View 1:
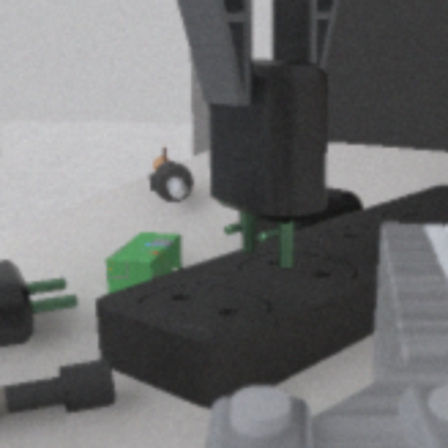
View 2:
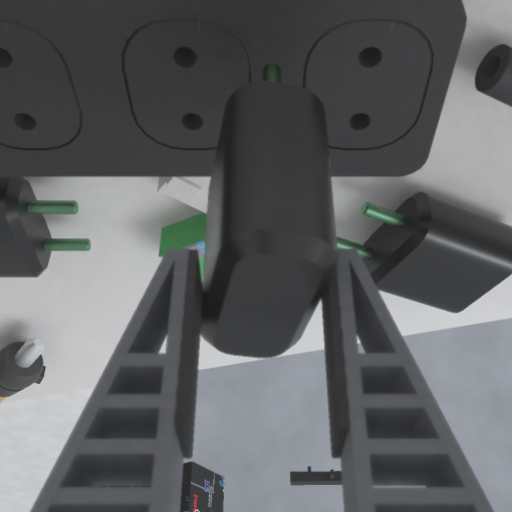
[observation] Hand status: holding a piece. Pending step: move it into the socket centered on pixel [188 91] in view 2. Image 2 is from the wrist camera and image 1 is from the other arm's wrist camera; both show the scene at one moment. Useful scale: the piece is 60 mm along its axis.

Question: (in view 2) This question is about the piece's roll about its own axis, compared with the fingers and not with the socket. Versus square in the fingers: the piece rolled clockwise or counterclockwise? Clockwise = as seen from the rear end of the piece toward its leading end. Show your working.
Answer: Across its leading end, its midline runs from (254, 102) to (271, 105)
Square in the fingers, that would run from (254, 103) to (271, 103)
So it's rolled about 12° clockwise
Answer: clockwise
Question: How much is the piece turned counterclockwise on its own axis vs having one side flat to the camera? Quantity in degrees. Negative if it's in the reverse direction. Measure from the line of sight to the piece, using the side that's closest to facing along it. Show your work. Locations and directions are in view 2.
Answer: Across its leading end, its midline runs from (254, 102) to (271, 105)
Square to the camera, that would run from (254, 103) to (271, 103)
So it's rolled about 12° clockwise
Answer: -12
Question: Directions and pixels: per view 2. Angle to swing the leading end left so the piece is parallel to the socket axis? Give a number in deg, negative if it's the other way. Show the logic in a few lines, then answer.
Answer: Leading end at (263, 103)
50 mm back along its center line: (263, 269)
If it were straight, that would be at (263, 269)
The difference has a component of 0.0 px left
At about 5.14 px/mm, that's 0.0 / 5.14 = 0.0 mm
Its rear end leans asin(0.0 / 50) = 0° that way
Answer: 0
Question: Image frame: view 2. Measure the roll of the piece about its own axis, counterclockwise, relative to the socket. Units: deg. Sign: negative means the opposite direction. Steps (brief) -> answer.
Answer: Across its leading end, its midline runs from (254, 102) to (271, 105)
Matched to the socket, that would run from (254, 103) to (271, 103)
So it's rolled about 12° clockwise
Answer: -12
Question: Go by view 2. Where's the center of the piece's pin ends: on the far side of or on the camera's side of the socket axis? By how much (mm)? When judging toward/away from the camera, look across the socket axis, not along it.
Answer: camera's side, 3.9 mm
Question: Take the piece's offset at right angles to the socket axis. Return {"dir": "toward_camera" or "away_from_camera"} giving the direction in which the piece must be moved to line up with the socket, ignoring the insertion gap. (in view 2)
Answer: {"dir": "away_from_camera"}
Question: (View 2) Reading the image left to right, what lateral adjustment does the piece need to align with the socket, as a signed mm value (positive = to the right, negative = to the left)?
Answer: -18.2 mm
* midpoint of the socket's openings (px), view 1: (298, 268)
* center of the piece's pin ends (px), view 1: (266, 260)
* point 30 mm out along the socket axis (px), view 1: (298, 178)
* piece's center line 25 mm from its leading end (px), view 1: (266, 179)
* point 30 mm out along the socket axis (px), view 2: (180, 176)
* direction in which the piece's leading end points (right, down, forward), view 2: [0.00, -0.82, 0.57]
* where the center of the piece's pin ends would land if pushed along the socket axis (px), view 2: (262, 83)
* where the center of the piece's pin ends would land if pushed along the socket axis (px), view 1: (266, 284)
